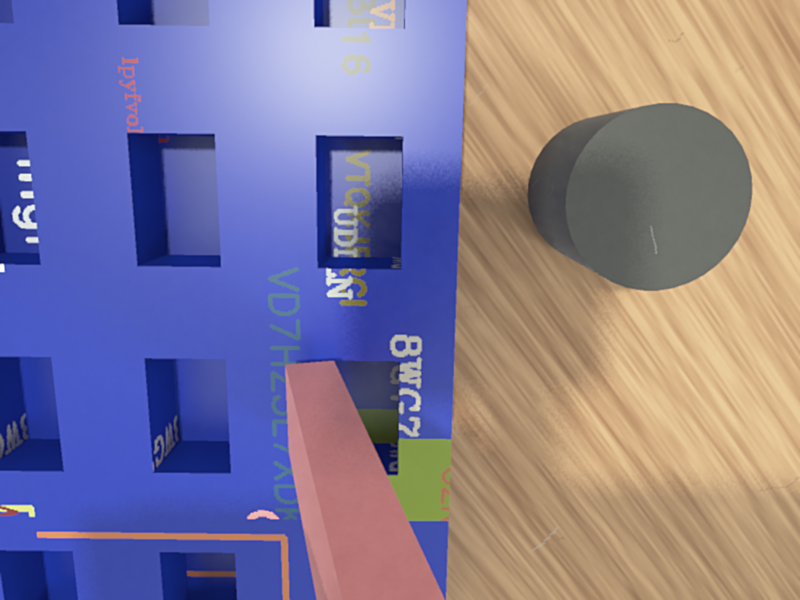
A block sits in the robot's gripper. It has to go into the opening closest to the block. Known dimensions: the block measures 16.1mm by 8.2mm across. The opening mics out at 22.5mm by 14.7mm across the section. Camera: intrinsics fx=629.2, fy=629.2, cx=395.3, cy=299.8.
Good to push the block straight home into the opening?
Not yet. Swing the block's back end 14° left, pivoting on its tip. Shift the block 9 mm right and 3 mm away from the camera. Then slide it straight in.
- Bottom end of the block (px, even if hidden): [310, 405]
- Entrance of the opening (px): [359, 419]
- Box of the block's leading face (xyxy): [289, 363, 331, 445]
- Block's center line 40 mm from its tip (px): [353, 545]
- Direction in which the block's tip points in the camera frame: [-0.25, -0.24, 0.94]
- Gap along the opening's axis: 6 mm
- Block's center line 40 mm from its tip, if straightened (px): [263, 541]
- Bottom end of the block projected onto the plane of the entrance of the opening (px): [314, 393]
